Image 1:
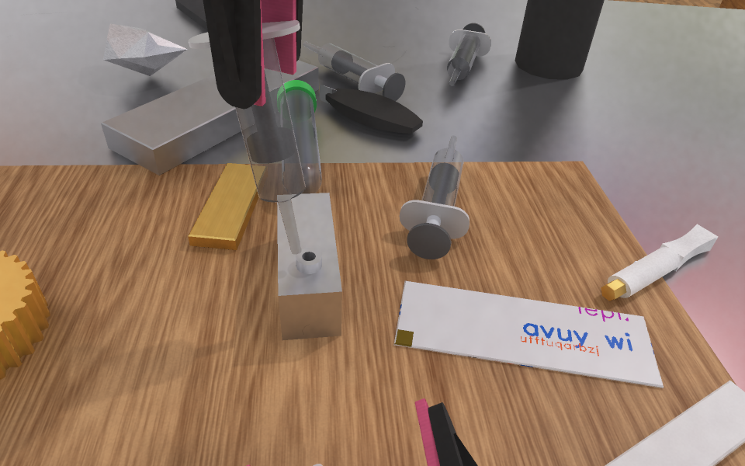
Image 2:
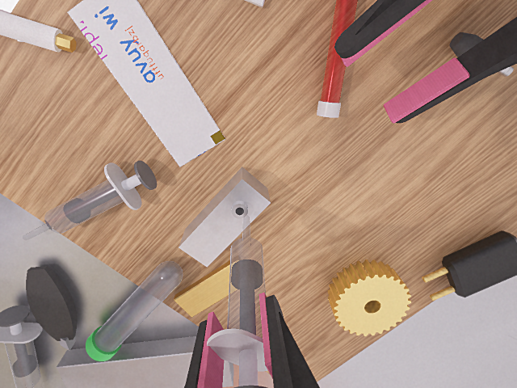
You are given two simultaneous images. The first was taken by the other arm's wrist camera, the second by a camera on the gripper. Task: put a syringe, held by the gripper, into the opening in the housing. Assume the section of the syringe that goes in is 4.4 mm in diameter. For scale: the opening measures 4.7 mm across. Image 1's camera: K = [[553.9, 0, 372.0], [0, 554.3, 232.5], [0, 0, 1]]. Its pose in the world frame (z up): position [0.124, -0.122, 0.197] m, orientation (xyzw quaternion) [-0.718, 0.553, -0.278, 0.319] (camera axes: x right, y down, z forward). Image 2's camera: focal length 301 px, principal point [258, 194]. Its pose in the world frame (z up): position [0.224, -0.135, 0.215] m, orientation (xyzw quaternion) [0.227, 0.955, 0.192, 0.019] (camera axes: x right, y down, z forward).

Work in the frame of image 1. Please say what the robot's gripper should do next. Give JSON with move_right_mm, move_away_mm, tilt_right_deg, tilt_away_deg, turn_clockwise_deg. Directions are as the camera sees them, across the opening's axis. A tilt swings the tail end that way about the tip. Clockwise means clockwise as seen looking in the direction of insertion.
{"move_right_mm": 4.1, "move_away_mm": 0.8, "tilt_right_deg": 9, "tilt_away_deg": -10, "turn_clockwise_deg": 0}
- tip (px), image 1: [296, 251]
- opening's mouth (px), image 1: [308, 256]
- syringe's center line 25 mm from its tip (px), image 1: [280, 185]
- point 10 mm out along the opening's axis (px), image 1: [308, 234]
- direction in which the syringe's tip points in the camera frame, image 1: [0.13, 0.85, 0.51]
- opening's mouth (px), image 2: [239, 211]
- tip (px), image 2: [246, 217]
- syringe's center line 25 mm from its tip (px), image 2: [246, 251]
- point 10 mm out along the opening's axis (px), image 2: [239, 219]
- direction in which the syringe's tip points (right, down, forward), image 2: [-0.04, -0.58, 0.81]
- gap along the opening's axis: 3 mm
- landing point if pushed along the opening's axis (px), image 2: [246, 214]
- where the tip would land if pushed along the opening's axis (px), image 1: [296, 258]
